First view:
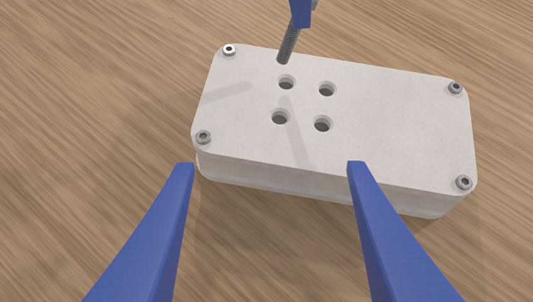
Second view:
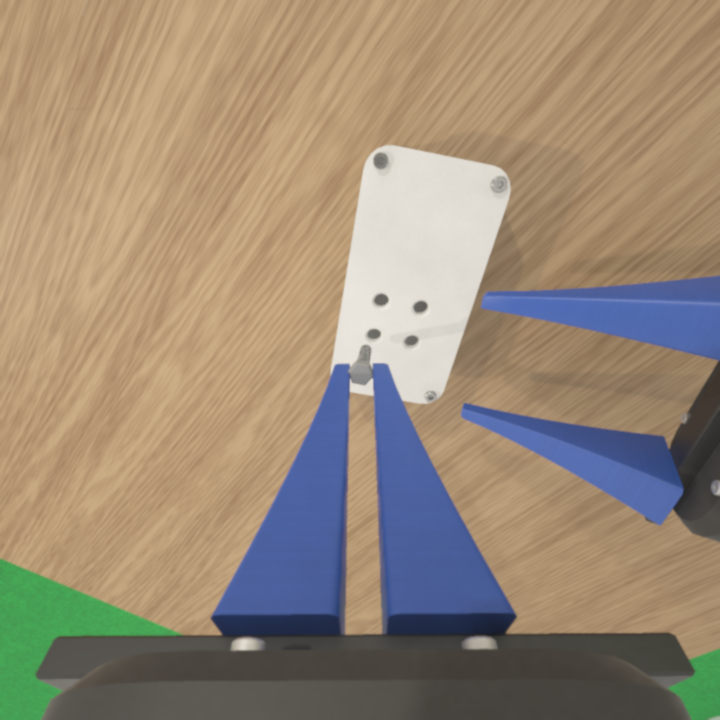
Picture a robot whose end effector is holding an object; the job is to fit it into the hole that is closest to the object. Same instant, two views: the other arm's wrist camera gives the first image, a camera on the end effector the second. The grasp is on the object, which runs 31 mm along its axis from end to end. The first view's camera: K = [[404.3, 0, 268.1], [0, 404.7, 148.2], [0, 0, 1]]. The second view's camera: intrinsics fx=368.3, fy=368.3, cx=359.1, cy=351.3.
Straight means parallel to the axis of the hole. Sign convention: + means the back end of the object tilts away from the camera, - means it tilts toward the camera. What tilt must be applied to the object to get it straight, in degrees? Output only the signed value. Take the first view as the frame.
-4

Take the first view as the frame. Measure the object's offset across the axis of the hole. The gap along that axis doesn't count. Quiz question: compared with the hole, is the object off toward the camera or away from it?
Away from it

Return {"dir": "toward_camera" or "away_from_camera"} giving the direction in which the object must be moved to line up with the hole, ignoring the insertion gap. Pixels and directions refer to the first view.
{"dir": "toward_camera"}

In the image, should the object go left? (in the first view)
No

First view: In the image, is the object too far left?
Yes

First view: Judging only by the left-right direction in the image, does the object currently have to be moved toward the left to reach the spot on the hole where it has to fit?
No

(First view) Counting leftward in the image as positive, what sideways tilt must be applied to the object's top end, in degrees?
10°
